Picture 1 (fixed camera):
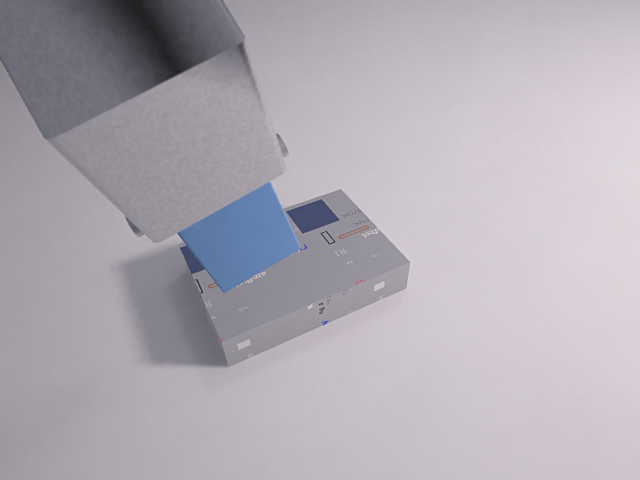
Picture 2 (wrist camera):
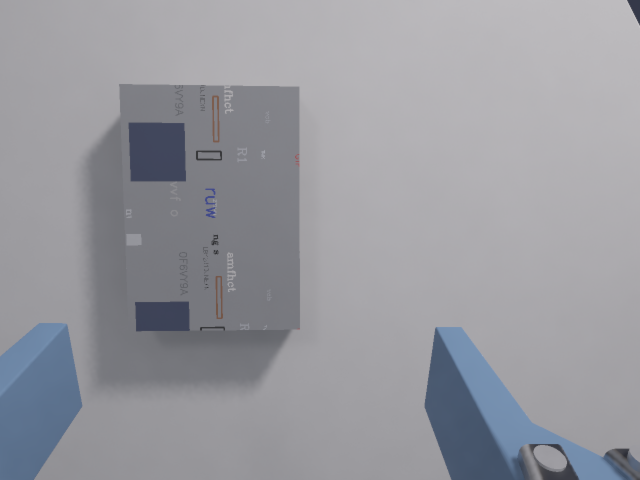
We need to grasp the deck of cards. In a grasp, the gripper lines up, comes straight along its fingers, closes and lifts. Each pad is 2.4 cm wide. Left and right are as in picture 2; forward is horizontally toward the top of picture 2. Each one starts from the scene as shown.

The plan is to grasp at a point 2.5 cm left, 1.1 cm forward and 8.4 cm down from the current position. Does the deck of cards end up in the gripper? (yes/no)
yes

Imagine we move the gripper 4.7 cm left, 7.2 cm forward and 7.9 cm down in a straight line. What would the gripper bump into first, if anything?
The deck of cards

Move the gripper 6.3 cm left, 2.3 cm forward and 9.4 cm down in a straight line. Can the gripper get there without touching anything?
No.
